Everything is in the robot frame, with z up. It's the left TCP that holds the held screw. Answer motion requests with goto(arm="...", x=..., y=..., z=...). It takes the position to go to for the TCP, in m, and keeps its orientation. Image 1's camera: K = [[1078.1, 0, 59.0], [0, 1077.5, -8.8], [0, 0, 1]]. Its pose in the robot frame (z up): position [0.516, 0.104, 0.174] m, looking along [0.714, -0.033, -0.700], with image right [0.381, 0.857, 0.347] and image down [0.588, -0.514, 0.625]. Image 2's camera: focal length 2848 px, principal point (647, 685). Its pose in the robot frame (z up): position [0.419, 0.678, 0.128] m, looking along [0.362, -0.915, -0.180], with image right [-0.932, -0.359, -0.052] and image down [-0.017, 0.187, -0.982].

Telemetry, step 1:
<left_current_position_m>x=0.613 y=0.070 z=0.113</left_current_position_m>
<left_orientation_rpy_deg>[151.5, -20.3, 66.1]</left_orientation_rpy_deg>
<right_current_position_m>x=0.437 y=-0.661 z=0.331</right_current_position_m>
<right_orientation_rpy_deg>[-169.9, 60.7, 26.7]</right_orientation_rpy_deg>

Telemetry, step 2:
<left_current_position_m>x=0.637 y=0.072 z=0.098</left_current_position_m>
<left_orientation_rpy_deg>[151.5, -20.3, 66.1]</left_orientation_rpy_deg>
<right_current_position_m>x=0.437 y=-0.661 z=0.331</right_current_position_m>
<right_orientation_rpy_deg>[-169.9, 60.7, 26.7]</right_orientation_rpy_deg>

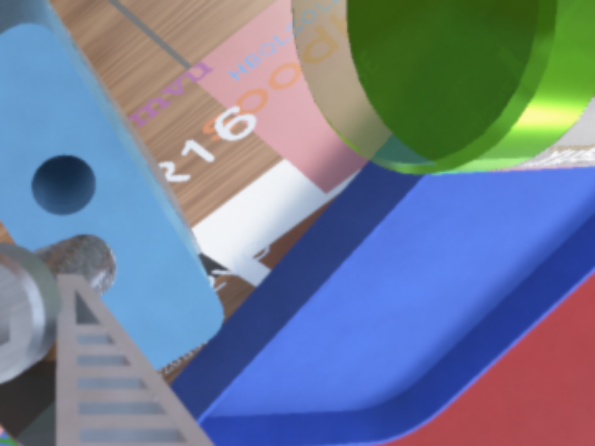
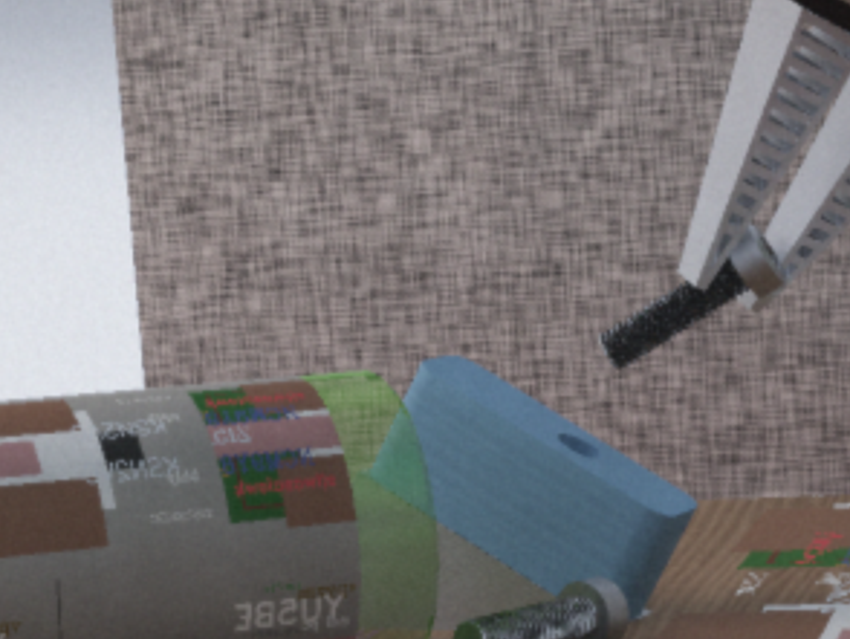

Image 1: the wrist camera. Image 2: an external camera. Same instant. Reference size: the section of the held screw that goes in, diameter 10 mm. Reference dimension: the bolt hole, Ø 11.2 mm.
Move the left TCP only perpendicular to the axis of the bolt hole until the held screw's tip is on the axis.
goto(arm="left", x=0.634, y=0.073, z=0.096)

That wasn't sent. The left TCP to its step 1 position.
goto(arm="left", x=0.613, y=0.070, z=0.113)

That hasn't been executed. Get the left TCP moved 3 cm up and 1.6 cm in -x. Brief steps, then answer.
Now at x=0.637 y=0.072 z=0.098
Move by x=-0.016 y=0.000 z=0.030
x: 0.637 - 0.016 = 0.621
y: 0.072 + 0.000 = 0.072
z: 0.098 + 0.030 = 0.128
Answer: goto(arm="left", x=0.621, y=0.072, z=0.128)
